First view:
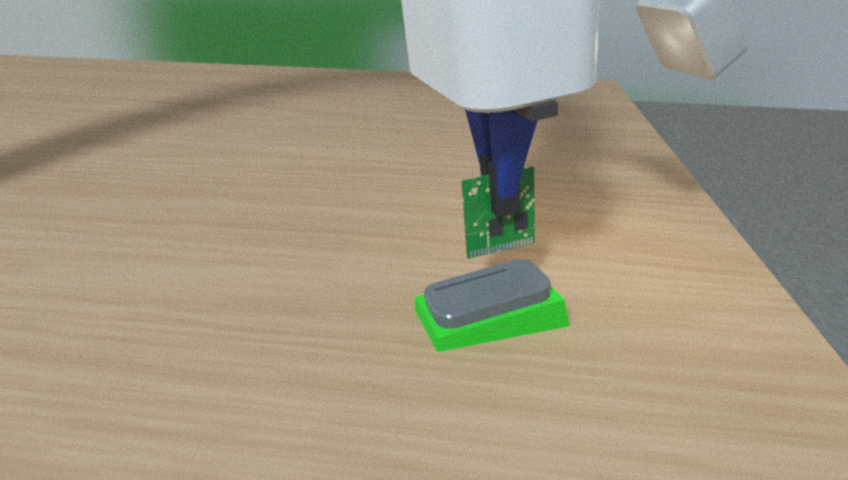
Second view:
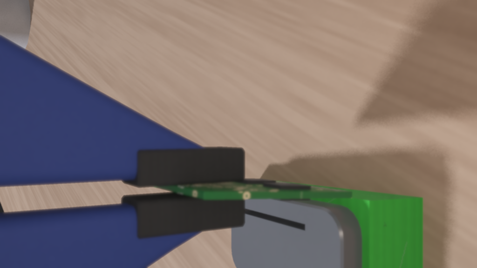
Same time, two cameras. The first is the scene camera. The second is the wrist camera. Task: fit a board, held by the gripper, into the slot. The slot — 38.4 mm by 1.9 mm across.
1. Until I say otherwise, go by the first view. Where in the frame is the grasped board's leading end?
(501, 250)

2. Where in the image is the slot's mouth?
(471, 279)

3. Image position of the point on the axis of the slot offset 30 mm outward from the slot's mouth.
(466, 226)

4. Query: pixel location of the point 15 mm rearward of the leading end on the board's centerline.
(500, 224)

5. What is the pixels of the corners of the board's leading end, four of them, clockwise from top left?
(466, 258), (533, 242), (535, 243), (467, 259)

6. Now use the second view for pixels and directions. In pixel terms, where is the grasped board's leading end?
(302, 187)

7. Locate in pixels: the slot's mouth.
(268, 217)

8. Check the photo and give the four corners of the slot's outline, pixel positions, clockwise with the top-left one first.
(238, 206), (305, 224), (305, 230), (238, 211)

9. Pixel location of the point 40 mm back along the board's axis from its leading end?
(173, 186)

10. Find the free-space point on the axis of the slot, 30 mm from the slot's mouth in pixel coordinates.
(184, 226)

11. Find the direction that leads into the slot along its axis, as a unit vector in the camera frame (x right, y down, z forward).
[0.86, 0.00, 0.51]

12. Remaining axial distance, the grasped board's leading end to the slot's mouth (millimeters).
3.6 mm

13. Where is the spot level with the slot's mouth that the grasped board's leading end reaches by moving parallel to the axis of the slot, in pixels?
(312, 186)

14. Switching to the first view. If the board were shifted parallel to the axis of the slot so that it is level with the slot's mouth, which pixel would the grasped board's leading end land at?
(501, 256)

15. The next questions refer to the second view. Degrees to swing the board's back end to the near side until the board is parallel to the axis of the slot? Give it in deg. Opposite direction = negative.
-3.1

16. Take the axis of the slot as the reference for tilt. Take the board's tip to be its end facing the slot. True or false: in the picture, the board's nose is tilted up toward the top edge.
False

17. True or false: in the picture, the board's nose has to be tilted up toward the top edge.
True

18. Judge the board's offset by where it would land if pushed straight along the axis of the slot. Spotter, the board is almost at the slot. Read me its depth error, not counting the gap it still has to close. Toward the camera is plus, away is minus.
+24.2 mm

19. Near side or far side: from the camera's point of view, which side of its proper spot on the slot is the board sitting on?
Near side

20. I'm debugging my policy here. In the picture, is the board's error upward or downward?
Upward

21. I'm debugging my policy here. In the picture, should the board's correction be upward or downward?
Downward
